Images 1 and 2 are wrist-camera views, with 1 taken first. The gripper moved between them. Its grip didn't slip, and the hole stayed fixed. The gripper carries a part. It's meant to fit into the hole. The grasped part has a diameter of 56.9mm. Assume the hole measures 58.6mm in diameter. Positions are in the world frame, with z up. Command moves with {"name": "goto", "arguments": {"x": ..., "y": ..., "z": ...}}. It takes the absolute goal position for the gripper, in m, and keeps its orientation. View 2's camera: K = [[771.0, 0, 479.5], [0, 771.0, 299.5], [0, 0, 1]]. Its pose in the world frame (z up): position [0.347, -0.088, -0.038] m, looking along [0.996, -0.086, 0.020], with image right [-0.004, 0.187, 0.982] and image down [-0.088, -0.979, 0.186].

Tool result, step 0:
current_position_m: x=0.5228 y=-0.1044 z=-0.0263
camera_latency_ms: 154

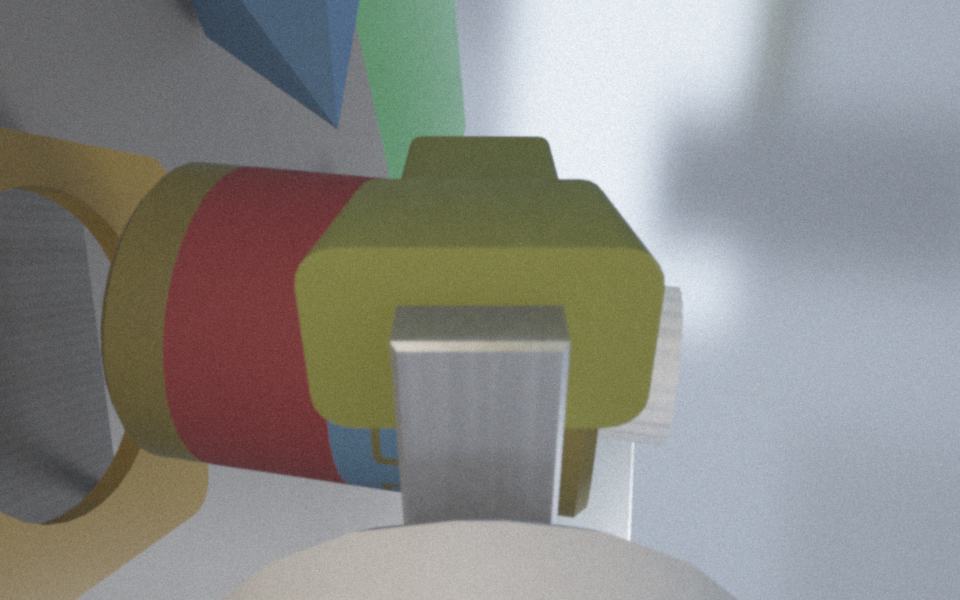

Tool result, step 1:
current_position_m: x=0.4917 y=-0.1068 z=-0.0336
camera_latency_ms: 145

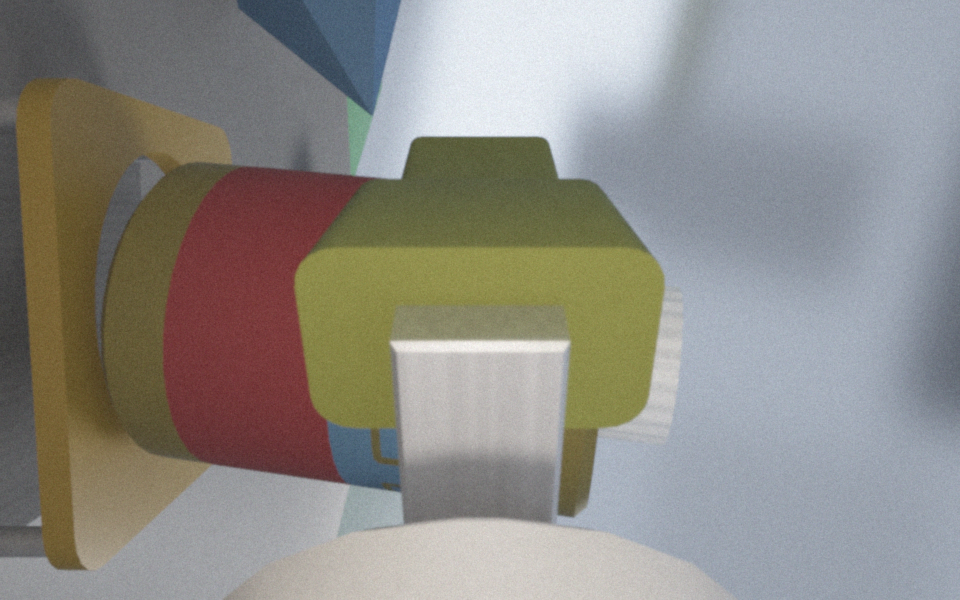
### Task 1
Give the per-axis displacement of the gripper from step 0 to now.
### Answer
x=-0.0311 y=-0.0024 z=-0.0073
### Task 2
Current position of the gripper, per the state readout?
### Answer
x=0.4917 y=-0.1068 z=-0.0336
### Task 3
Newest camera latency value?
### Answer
145 ms
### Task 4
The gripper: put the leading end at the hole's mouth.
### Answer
{"name": "goto", "arguments": {"x": 0.4982, "y": -0.1065, "z": -0.0401}}
